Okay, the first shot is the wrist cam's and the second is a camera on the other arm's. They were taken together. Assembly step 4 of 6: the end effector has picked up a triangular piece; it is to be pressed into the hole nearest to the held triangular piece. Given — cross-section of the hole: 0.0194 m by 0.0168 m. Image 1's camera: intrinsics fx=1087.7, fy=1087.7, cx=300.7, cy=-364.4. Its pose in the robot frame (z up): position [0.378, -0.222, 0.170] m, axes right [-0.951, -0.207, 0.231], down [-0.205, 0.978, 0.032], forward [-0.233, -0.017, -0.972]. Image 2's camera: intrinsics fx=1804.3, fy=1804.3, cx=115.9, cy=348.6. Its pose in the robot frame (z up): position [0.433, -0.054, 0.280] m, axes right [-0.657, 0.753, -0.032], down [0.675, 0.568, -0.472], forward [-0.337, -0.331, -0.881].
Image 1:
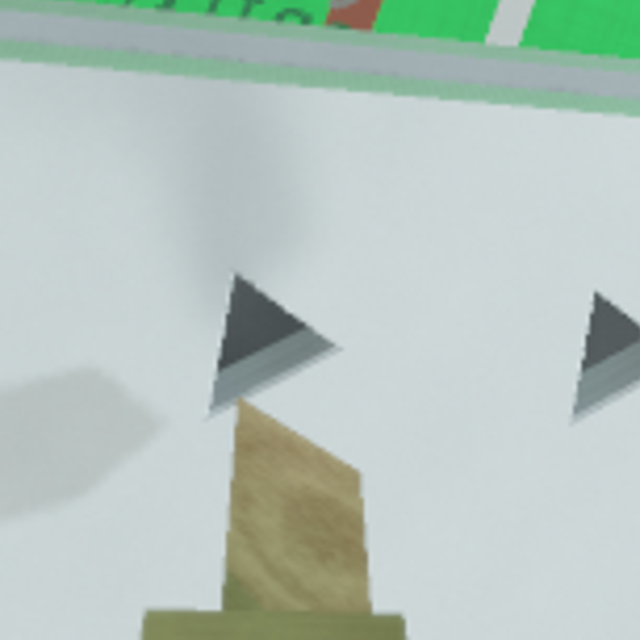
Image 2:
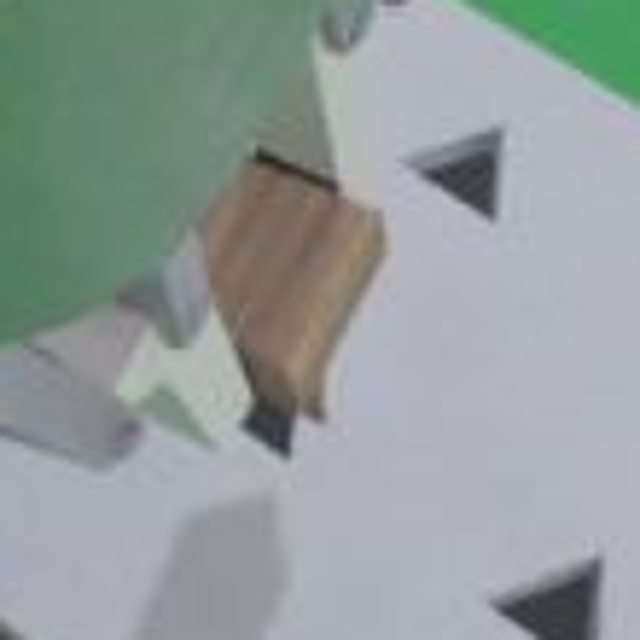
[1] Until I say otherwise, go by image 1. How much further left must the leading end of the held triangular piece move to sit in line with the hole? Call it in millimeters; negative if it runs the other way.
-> -2.1

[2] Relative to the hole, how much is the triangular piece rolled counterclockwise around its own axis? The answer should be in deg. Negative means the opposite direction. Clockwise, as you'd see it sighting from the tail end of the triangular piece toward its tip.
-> 9

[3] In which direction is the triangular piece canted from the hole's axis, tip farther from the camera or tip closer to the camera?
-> Farther

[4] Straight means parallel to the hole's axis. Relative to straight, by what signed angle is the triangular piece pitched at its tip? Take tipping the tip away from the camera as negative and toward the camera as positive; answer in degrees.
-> -7°

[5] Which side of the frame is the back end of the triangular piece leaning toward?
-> Left

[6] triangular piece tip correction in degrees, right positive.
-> -12

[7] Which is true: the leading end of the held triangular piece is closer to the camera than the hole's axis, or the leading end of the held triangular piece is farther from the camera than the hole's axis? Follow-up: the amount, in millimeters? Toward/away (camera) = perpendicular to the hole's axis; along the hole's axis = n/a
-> 4.4 mm farther
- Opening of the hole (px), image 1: [261, 346]
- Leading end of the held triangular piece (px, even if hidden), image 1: [277, 463]
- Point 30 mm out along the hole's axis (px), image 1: [313, 523]
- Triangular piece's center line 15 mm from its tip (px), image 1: [275, 561]
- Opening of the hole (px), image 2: [260, 400]
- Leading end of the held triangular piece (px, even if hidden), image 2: [290, 373]
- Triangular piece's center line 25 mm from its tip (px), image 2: [271, 320]
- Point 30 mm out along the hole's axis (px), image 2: [268, 306]
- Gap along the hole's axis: 14.9 mm
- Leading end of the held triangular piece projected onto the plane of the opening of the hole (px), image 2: [285, 417]
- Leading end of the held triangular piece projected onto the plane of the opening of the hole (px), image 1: [255, 380]

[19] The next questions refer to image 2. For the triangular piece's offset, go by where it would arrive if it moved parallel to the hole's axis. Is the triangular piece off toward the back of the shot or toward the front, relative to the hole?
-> Toward the front

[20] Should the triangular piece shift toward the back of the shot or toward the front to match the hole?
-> Toward the back
